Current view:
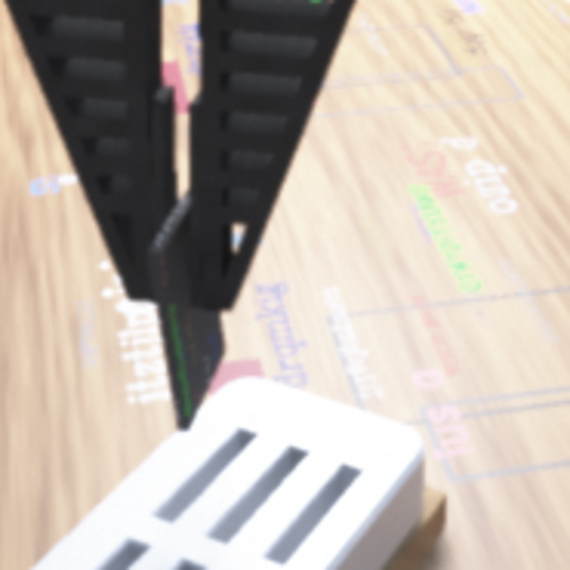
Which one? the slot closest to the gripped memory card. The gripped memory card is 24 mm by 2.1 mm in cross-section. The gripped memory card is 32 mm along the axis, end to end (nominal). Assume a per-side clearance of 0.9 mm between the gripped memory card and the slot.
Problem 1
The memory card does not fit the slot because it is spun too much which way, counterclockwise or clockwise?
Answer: counterclockwise

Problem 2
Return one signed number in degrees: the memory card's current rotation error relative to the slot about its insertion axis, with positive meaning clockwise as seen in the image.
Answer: -19

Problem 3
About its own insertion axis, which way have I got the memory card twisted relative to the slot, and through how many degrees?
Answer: Counterclockwise, through 19 degrees.

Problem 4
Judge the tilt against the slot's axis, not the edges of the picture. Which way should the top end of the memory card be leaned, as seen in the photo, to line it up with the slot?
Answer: Right

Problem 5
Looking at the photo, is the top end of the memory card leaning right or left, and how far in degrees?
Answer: Left, 5°

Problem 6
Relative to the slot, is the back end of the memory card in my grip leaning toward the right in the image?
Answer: No

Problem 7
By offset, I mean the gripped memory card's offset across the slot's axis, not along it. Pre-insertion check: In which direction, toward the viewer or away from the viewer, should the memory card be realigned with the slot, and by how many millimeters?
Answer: Toward the viewer, 2.4 mm

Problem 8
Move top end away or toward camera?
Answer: toward
